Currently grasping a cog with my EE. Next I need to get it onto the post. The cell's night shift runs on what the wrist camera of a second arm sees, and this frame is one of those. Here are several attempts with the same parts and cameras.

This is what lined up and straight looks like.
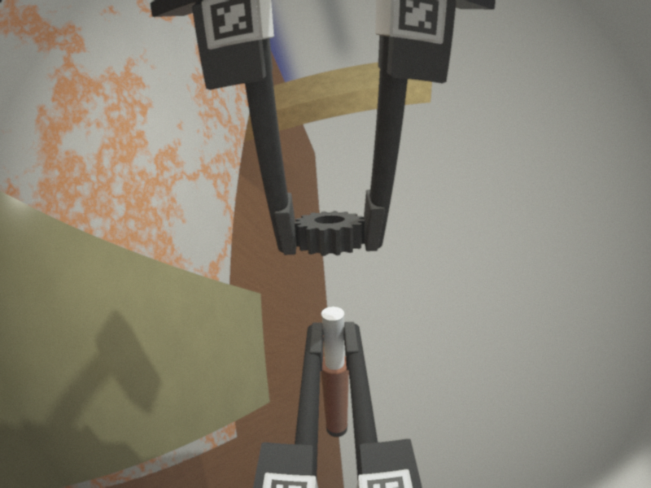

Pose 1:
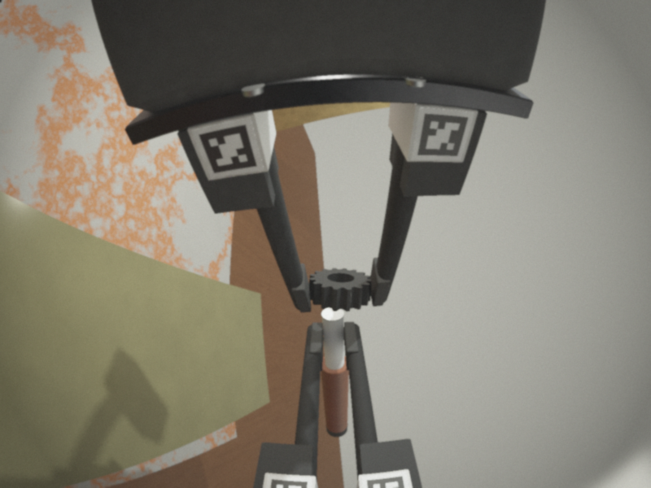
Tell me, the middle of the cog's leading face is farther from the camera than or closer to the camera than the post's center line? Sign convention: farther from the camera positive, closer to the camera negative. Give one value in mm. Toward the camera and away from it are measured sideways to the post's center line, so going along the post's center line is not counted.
-0.1
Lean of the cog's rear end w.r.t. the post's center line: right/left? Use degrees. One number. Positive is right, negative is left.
4
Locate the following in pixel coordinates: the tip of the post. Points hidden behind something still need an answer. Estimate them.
(332, 313)
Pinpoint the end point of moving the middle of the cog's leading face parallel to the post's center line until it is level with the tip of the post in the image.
(340, 313)

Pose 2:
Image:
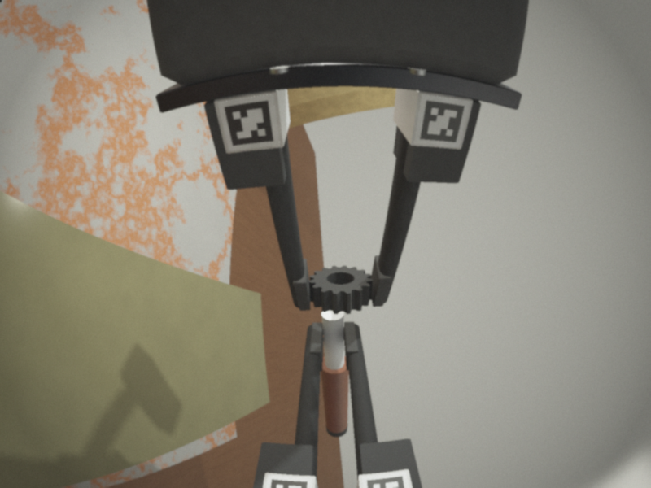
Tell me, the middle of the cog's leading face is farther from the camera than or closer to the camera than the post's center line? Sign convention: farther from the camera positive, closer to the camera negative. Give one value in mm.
-0.1
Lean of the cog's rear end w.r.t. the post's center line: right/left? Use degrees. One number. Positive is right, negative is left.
1
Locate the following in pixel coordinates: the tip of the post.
(332, 313)
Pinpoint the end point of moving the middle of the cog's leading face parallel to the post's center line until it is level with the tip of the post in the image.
(340, 313)
